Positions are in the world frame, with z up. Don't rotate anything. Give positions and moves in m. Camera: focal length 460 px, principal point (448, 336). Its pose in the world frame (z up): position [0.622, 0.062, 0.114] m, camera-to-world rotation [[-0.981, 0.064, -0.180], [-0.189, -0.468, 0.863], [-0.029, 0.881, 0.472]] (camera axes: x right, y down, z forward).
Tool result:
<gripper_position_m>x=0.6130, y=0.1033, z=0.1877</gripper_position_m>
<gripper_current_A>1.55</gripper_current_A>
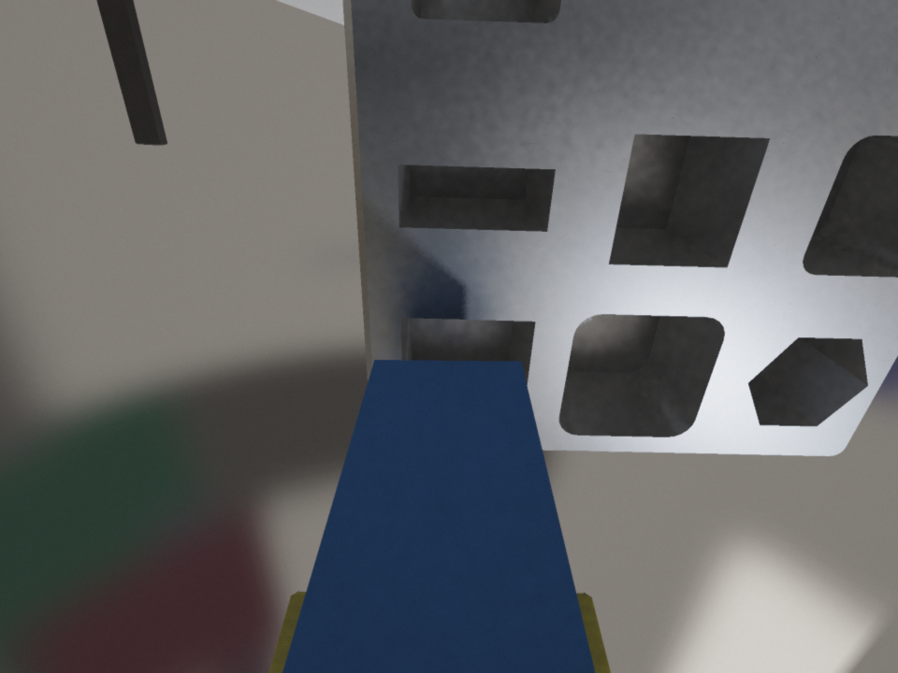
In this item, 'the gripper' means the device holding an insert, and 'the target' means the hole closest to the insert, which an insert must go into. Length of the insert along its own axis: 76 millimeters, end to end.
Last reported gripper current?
1.55 A
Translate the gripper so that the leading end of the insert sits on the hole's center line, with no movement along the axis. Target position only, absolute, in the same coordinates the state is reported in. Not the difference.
x=0.6081, y=0.1024, z=0.1861
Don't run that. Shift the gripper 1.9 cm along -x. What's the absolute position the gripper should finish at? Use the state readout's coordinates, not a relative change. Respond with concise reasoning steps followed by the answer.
Now at x=0.6130, y=0.1033, z=0.1877
Move by x=-0.0190, y=0.0000, z=0.0000
x: 0.6130 - 0.0190 = 0.5940
y: 0.1033 + 0.0000 = 0.1033
z: 0.1877 + 0.0000 = 0.1877
So: x=0.5940, y=0.1033, z=0.1877
